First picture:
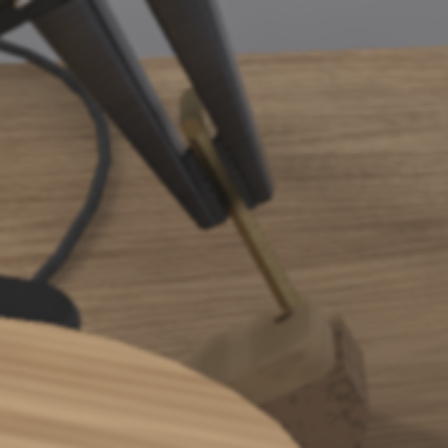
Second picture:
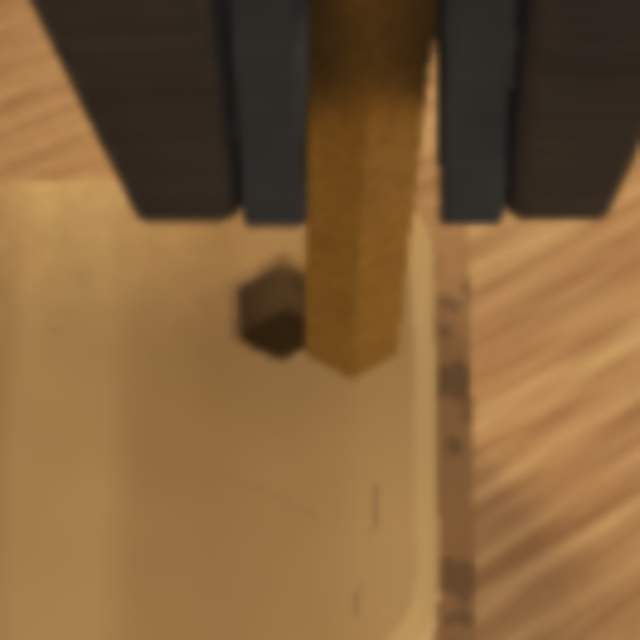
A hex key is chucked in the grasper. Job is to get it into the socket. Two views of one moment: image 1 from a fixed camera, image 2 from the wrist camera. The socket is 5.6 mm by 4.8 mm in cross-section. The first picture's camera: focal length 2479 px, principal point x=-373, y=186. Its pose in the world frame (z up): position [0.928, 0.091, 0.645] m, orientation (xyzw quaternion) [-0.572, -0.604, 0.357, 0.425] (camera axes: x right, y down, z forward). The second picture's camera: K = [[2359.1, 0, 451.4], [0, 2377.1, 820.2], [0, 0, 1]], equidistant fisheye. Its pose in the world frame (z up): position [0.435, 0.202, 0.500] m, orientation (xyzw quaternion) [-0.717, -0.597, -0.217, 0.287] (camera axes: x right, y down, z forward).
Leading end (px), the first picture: x=290, y=304
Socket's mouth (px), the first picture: x=282, y=316
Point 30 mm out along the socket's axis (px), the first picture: x=220, y=212
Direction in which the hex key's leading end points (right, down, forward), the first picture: [0.51, 0.83, 0.23]
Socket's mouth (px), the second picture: x=282, y=308
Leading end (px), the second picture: x=351, y=331
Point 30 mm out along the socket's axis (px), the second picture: x=255, y=16
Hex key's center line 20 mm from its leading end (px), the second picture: x=360, y=163
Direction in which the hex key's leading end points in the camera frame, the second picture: [-0.06, 0.16, 0.99]
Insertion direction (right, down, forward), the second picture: [-0.03, 0.19, 0.98]
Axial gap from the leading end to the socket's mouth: 3 mm
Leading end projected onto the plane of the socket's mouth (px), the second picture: x=351, y=353
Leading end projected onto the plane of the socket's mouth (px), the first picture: x=296, y=314

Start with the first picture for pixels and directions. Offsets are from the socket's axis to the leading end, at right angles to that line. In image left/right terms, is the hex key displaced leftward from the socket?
No

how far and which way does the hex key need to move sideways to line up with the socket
3 mm left

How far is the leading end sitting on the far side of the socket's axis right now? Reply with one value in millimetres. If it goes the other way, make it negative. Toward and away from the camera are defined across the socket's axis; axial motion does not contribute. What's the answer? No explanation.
-3

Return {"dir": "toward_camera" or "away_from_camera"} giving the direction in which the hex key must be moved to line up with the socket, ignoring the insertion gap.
{"dir": "away_from_camera"}

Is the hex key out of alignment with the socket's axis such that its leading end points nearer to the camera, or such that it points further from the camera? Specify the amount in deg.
2° further

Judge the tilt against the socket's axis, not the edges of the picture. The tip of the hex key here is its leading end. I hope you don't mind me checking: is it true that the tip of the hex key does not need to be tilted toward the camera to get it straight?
No

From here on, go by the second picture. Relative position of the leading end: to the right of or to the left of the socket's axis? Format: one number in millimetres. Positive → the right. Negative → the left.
3

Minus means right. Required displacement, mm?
3 mm
